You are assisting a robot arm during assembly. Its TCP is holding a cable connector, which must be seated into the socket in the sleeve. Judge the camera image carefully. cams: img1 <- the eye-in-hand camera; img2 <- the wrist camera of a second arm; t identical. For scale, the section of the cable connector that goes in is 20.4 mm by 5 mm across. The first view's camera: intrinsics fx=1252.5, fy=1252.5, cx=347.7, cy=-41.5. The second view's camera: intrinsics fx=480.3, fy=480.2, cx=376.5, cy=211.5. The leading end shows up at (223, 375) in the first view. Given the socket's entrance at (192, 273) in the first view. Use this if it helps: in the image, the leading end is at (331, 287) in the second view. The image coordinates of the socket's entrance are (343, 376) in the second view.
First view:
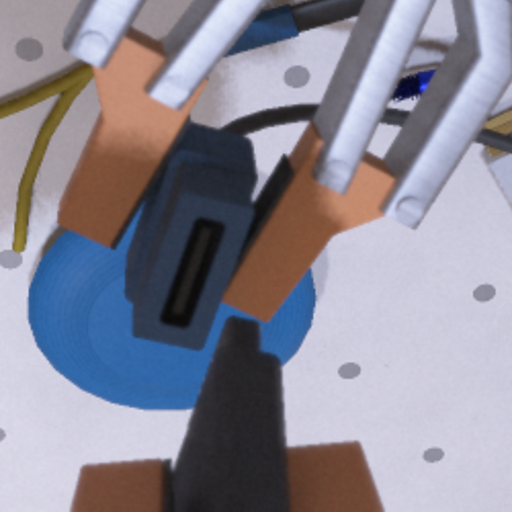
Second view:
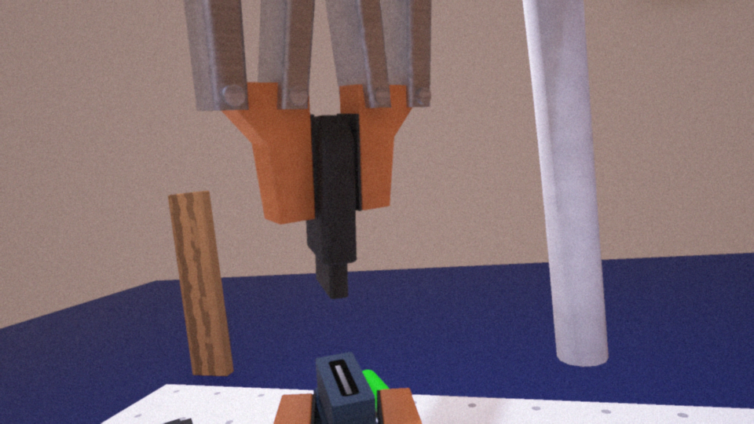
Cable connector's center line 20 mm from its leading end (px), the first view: (223, 482)
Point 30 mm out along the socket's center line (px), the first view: (197, 392)
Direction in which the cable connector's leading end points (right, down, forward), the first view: [-0.09, -0.35, 0.93]
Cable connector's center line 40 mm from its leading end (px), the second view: (326, 142)
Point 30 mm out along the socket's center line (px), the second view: (337, 282)
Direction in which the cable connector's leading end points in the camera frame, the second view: [0.02, 0.99, 0.15]
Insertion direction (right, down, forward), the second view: [0.04, 0.98, 0.21]
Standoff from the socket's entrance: 30.2 mm
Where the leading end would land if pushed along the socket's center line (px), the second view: (337, 384)
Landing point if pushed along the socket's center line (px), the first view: (214, 258)
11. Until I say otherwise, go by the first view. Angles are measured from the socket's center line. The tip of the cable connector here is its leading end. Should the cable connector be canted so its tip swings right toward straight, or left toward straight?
Left
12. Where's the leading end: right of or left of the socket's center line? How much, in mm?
Right, 3.7 mm
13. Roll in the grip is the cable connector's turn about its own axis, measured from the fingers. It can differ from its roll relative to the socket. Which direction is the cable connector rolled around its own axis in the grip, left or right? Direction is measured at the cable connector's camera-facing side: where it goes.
Right
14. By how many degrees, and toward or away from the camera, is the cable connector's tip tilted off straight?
2 degrees, toward the camera.
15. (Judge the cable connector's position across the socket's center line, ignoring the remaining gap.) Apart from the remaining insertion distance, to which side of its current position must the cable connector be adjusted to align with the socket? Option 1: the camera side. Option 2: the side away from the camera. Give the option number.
2
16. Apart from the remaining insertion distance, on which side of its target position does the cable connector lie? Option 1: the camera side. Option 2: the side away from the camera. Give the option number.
1
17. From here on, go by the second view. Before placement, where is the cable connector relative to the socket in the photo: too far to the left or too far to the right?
It's too far to the left.
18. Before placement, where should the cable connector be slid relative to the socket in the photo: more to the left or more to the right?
It should be slid more to the right.
